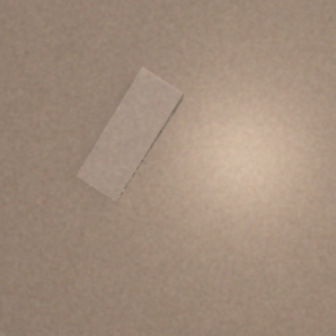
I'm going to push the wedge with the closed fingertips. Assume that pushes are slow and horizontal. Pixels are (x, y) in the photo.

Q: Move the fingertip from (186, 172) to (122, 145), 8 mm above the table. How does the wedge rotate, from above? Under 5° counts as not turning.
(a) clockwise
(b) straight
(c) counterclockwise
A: a
